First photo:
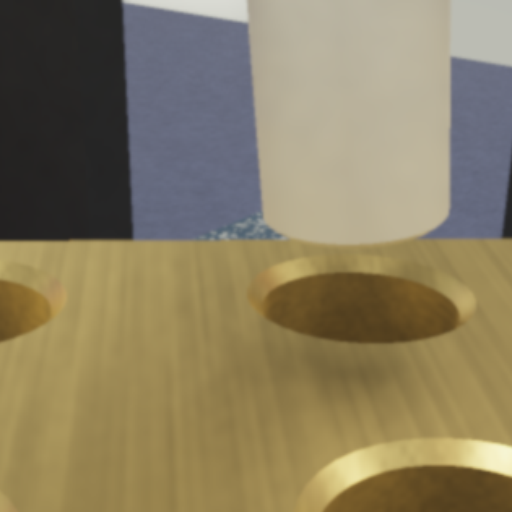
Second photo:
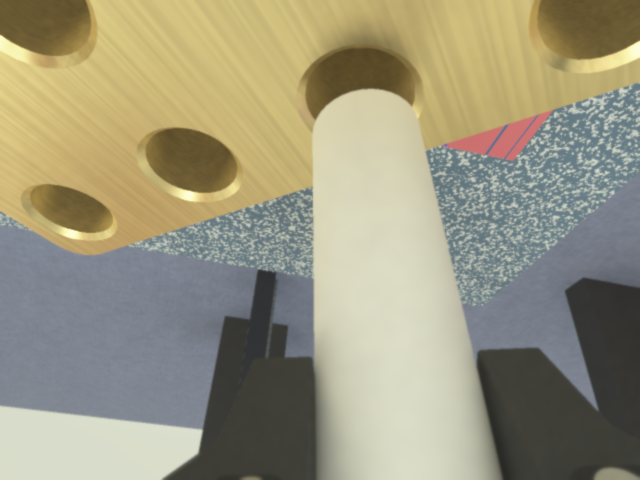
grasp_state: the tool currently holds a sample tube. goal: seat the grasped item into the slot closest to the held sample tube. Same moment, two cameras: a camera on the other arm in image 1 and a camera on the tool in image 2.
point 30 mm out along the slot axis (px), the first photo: (375, 67)
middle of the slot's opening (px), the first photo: (361, 294)
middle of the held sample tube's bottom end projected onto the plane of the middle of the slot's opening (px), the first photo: (352, 293)

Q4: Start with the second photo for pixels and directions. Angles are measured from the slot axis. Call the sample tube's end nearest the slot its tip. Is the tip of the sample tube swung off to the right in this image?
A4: No.

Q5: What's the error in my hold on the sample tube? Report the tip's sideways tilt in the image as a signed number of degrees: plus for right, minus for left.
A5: -4°
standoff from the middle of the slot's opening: 11 mm
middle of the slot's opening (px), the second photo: (359, 102)
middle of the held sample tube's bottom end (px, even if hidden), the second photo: (365, 132)
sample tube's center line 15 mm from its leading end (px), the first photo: (352, 102)

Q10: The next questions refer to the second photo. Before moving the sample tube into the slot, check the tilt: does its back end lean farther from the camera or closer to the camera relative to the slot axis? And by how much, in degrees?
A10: 3° closer

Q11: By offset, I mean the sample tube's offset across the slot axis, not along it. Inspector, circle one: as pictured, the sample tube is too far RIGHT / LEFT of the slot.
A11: Right
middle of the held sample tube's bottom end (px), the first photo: (356, 217)
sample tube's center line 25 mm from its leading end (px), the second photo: (374, 214)
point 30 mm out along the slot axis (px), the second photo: (358, 196)
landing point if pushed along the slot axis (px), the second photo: (365, 102)

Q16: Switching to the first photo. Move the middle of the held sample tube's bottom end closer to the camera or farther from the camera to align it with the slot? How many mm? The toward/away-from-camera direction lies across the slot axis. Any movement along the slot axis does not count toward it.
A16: 0 mm

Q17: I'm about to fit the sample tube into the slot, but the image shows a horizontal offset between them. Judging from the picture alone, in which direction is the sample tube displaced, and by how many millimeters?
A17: Left, 1 mm.
